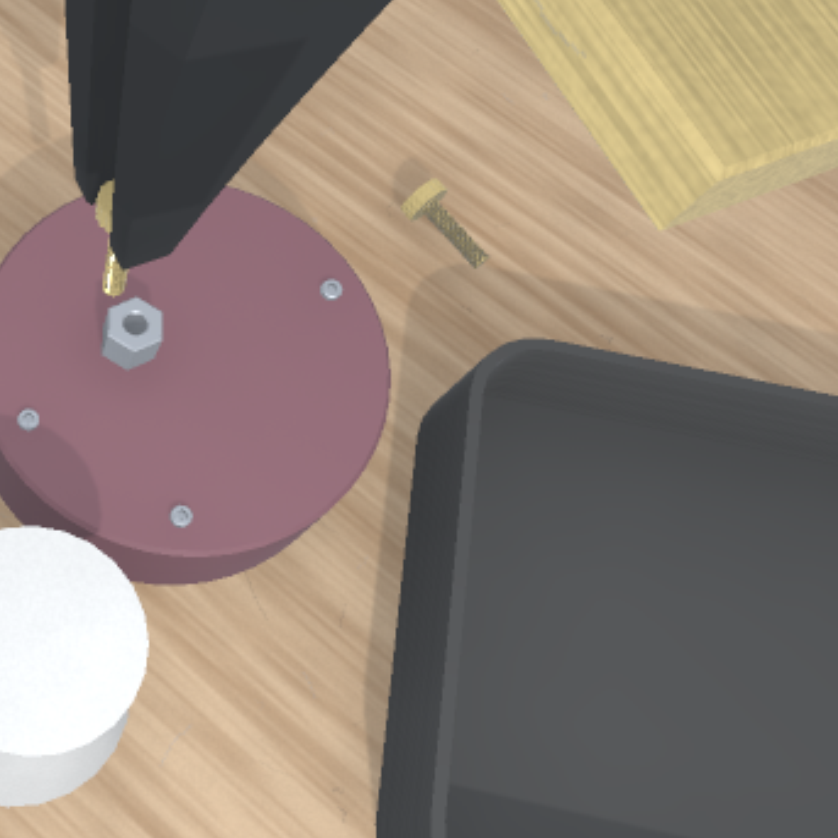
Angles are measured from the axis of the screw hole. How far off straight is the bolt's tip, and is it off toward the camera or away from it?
8°, toward the camera
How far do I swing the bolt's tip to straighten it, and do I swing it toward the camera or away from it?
8°, away from the camera
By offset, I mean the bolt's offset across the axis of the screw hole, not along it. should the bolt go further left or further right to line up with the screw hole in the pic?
further right
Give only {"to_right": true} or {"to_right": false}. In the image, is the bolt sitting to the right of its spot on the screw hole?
{"to_right": false}
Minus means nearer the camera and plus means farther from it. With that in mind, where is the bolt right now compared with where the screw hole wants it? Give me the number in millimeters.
-6 mm
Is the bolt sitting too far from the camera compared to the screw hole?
No
